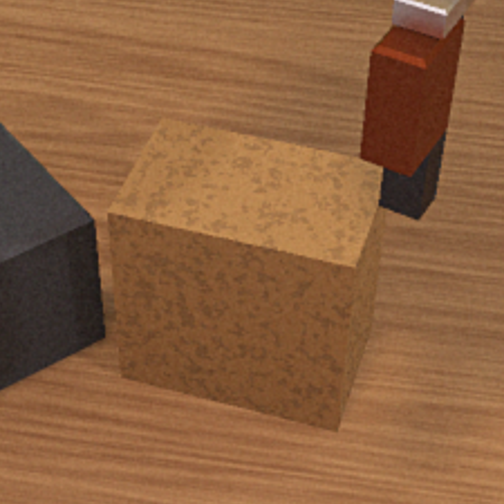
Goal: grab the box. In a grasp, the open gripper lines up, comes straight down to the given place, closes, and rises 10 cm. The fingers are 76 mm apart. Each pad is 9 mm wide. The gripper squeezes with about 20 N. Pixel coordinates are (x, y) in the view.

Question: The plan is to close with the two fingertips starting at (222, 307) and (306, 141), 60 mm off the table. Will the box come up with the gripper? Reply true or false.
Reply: true
